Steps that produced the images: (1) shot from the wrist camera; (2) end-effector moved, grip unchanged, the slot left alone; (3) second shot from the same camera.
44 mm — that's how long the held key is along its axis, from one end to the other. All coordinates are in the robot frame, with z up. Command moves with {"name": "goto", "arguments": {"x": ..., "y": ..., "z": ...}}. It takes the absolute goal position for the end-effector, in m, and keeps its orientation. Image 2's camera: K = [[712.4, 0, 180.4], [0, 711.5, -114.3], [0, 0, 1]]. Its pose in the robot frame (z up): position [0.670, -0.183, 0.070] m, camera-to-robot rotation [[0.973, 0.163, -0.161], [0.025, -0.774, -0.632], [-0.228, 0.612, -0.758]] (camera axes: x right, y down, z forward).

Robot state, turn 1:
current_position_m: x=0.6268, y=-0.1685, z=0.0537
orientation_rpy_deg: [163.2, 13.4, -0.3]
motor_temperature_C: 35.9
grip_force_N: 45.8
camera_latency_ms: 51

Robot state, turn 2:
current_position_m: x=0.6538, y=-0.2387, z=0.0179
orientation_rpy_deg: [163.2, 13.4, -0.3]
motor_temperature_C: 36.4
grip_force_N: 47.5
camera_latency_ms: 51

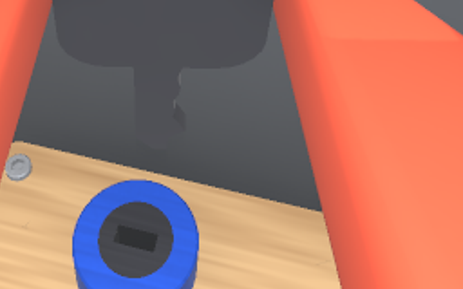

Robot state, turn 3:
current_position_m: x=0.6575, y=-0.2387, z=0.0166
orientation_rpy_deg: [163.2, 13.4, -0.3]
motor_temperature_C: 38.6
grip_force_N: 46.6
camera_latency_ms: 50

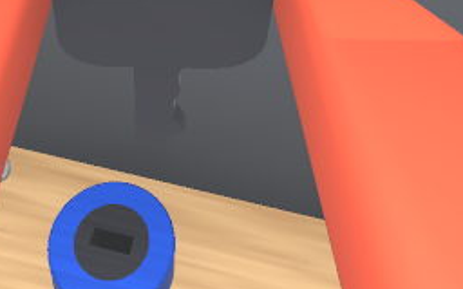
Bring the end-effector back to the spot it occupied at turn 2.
{"name": "goto", "arguments": {"x": 0.6538, "y": -0.2387, "z": 0.0179}}
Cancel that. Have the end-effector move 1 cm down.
{"name": "goto", "arguments": {"x": 0.6575, "y": -0.2387, "z": 0.0066}}
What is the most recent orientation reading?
[163.2, 13.4, -0.3]
